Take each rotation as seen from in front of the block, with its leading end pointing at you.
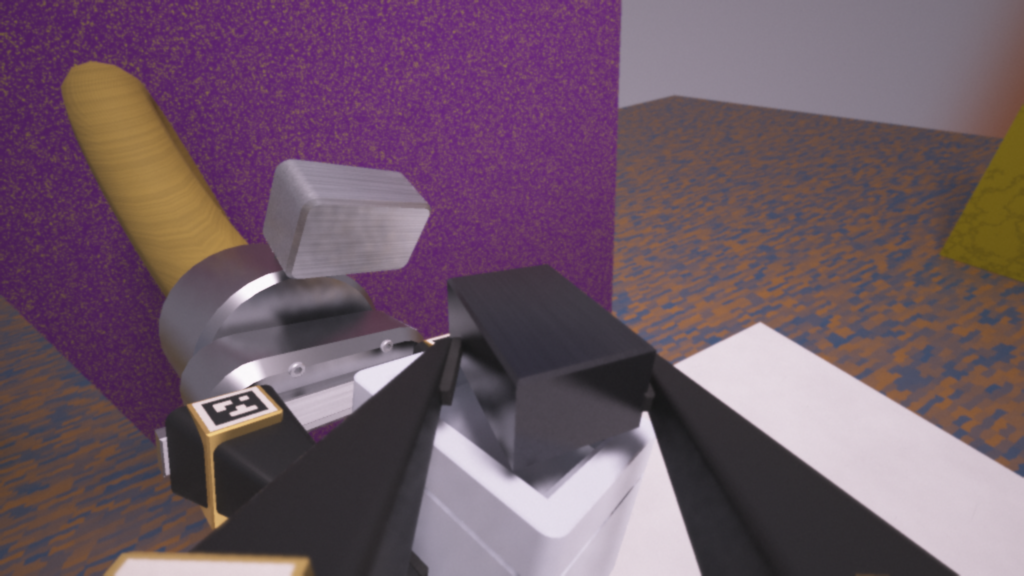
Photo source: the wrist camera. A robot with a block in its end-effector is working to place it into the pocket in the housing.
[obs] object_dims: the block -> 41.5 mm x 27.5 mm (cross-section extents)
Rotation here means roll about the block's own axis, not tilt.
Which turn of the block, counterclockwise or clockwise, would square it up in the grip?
counterclockwise
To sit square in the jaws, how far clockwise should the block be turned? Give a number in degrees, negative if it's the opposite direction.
-24
